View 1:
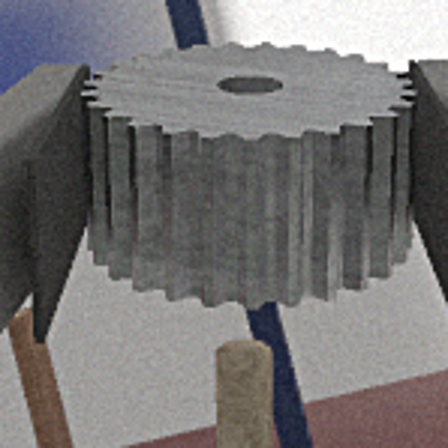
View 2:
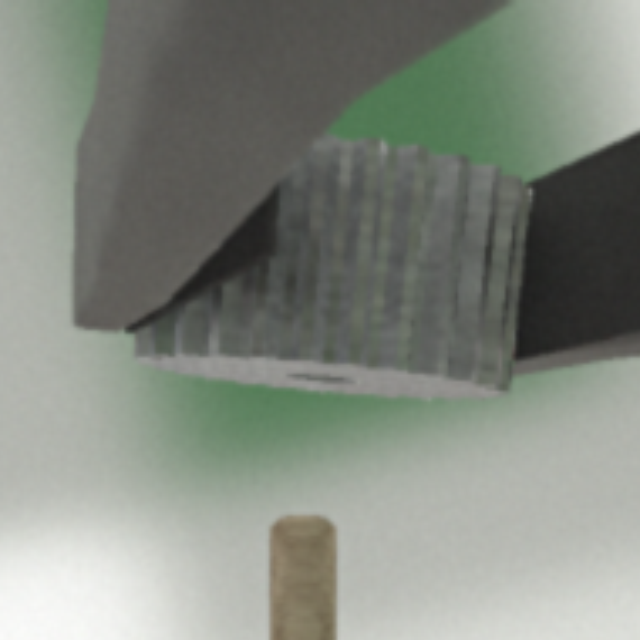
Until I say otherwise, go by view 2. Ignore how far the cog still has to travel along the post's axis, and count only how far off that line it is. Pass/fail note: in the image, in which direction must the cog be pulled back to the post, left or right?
Left
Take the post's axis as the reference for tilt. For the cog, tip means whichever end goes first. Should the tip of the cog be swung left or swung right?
It should be swung right.
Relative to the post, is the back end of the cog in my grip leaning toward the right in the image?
Yes
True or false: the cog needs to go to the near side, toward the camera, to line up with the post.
False
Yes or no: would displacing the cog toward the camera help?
No
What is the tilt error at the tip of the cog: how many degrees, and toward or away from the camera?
10° away from the camera
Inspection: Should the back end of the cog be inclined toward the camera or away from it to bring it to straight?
The back end should be inclined 10° away from the camera.
